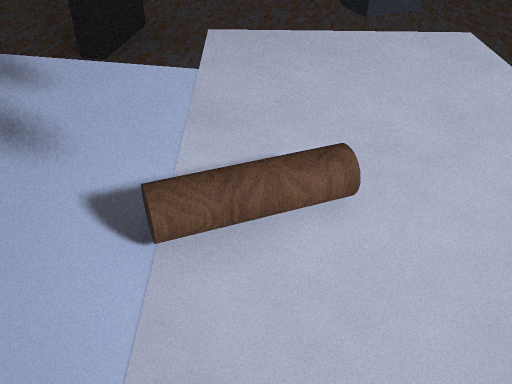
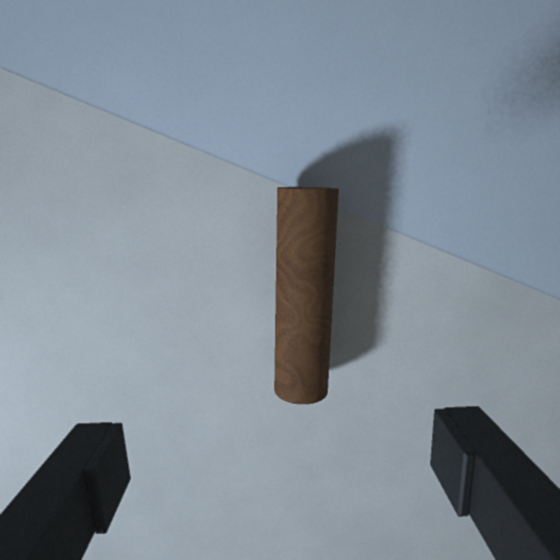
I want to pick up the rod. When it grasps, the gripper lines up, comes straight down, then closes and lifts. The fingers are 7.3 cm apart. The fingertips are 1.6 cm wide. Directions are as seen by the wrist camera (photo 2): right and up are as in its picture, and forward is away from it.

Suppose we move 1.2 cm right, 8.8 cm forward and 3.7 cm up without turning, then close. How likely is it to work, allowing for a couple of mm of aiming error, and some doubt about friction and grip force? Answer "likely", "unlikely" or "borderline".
likely
